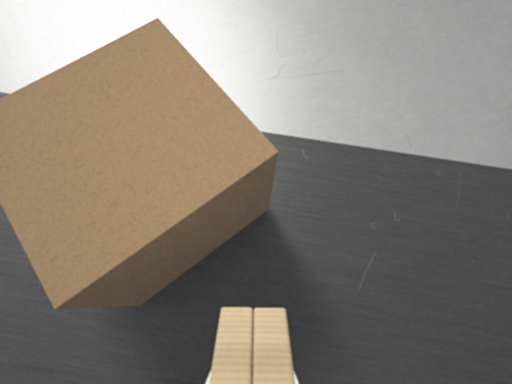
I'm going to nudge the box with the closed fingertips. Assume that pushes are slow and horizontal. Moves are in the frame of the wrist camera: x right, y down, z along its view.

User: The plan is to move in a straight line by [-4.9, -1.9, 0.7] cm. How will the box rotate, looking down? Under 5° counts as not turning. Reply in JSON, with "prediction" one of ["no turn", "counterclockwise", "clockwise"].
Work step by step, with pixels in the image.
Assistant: The push goes from [253, 316] to [123, 257].
In the image, it goes mostly left.
The center of mass is at [148, 174]. Projected to the push's height, it's at [139, 164].
The push's line passes below the center of mass.
Pushing left, below the center of mass, turns it clockwise.
Answer: {"prediction": "clockwise"}
